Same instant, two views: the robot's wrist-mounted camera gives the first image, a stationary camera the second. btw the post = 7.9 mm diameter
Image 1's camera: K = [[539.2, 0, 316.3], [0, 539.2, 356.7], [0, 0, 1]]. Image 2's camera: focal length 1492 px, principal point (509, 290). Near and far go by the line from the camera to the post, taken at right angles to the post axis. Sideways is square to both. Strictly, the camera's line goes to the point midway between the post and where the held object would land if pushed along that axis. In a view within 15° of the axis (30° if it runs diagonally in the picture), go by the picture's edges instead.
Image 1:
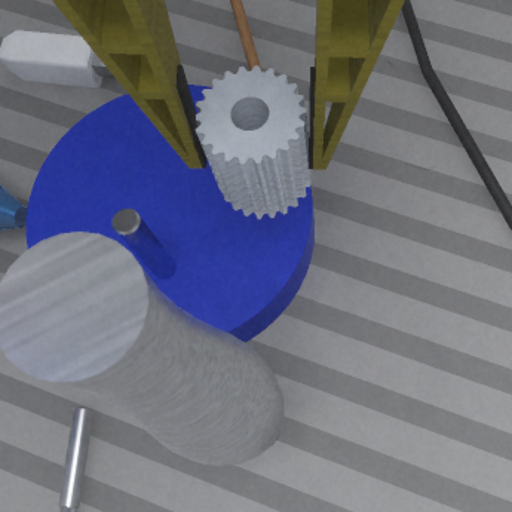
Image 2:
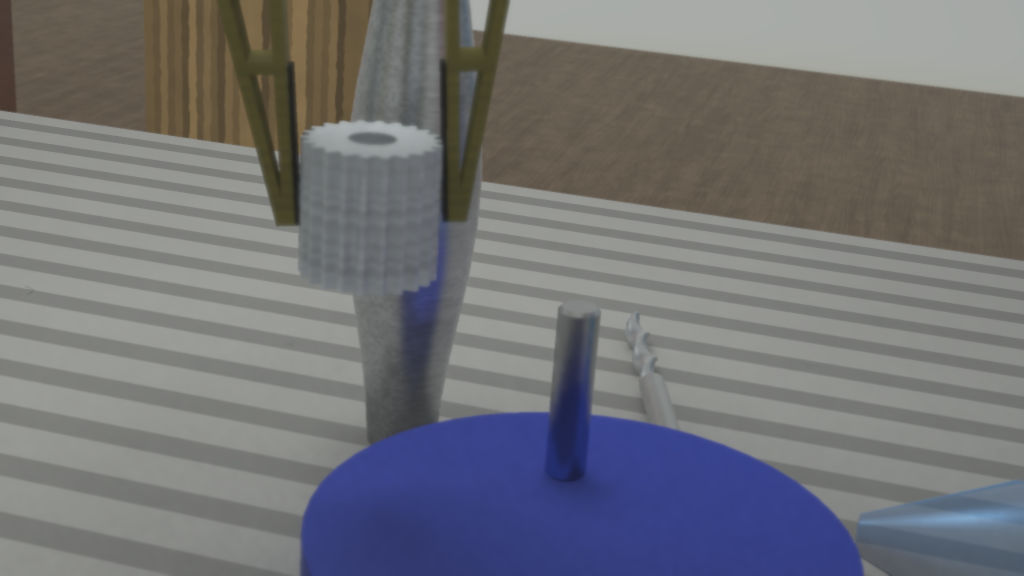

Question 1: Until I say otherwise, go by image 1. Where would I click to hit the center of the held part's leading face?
(265, 175)

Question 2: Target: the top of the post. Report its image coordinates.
(125, 220)

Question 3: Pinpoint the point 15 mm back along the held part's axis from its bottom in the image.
(256, 139)

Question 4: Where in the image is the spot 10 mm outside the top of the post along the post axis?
(109, 201)

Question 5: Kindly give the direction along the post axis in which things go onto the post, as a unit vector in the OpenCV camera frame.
[0.04, 0.23, 0.97]

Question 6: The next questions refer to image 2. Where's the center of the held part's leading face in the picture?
(367, 271)

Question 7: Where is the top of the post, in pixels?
(579, 306)

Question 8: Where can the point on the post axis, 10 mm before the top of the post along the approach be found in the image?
(584, 255)

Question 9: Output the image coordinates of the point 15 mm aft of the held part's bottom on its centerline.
(370, 188)

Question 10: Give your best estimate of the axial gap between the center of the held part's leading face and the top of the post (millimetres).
8.1

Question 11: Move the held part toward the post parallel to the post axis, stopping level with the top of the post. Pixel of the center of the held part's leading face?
(366, 315)

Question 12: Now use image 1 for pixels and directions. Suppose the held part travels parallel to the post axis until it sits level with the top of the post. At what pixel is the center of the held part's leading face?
(269, 192)

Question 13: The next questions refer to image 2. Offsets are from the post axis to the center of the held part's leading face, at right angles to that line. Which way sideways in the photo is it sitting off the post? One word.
left

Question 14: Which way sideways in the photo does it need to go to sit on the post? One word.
right

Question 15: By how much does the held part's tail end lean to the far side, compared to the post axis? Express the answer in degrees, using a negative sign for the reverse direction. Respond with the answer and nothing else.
0

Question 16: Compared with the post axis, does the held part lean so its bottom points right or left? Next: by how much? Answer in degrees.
0 degrees

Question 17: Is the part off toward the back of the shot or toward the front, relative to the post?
Toward the front

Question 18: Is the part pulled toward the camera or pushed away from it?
pulled
